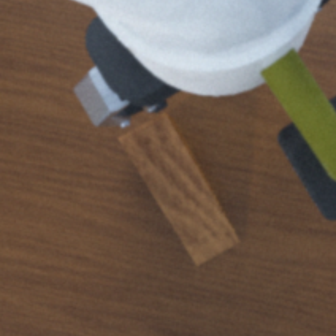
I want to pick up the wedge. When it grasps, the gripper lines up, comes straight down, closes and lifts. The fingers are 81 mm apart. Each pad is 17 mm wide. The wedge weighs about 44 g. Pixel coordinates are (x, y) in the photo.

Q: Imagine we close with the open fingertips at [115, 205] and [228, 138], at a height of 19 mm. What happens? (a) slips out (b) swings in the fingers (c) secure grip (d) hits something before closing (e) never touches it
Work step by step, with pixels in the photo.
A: Way in: clear.
The fingers overlap it by 19 mm from their tips.
Width at the pads: 31 mm
Once gripped, the pads press on it head-on.
Weight: about 44 g
Center of mass: [172, 173], 1 mm horizontally from the middle of where it's gripped
The pads can hold that.
Answer: c
